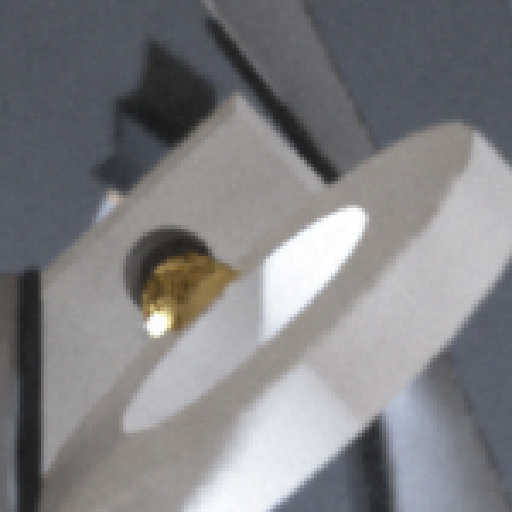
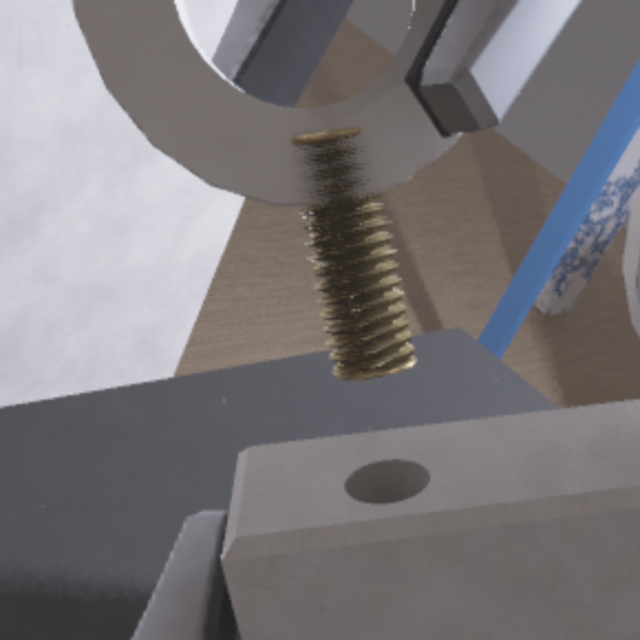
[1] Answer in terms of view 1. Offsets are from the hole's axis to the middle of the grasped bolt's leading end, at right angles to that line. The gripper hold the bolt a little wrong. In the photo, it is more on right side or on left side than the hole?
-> Right side
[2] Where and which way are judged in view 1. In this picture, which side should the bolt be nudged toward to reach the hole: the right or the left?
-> It should be nudged toward the left.
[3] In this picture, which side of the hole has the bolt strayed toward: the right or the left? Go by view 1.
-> It has strayed toward the right.
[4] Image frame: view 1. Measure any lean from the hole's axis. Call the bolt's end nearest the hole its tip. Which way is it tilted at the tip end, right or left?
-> left
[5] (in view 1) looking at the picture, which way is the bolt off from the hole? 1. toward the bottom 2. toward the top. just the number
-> 1
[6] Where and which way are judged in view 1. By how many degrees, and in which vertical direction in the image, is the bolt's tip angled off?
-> 7° up
